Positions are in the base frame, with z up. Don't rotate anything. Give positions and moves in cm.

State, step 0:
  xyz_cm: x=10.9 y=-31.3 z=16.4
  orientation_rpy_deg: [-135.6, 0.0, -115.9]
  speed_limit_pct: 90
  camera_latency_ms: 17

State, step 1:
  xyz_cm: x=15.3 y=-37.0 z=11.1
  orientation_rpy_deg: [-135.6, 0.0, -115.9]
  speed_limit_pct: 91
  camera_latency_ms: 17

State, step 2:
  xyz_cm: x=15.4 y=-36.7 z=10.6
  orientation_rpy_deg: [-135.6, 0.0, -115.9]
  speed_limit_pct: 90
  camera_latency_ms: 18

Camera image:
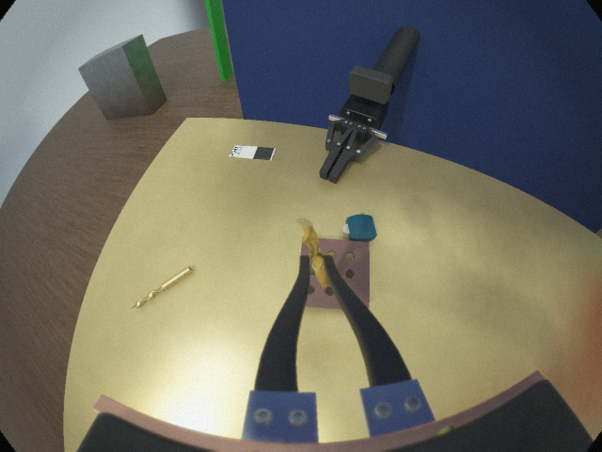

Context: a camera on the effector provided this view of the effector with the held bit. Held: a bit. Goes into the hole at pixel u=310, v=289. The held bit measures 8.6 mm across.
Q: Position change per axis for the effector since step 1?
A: x=0.1 y=0.3 z=-0.5

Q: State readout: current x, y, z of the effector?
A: x=15.4 y=-36.7 z=10.6
